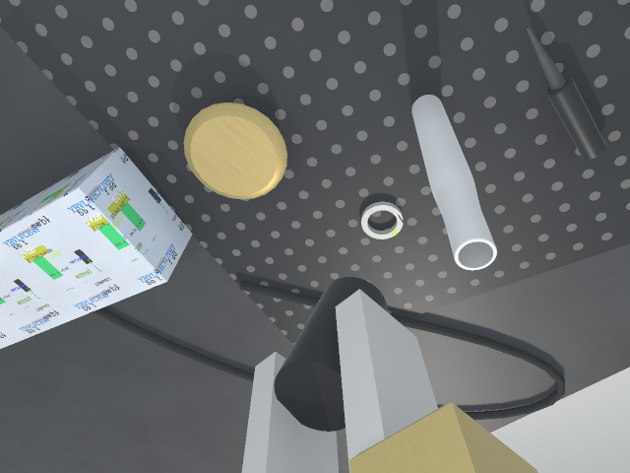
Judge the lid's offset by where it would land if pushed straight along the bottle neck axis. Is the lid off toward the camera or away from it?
toward
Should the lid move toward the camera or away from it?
away
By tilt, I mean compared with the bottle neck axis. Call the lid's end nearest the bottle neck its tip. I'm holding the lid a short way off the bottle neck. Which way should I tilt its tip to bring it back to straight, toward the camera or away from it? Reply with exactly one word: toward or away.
toward
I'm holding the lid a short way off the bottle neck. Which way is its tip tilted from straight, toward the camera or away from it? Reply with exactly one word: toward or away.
away
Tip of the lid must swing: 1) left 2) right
1
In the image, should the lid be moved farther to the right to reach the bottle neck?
Yes
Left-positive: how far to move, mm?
-33 mm
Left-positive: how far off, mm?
33 mm
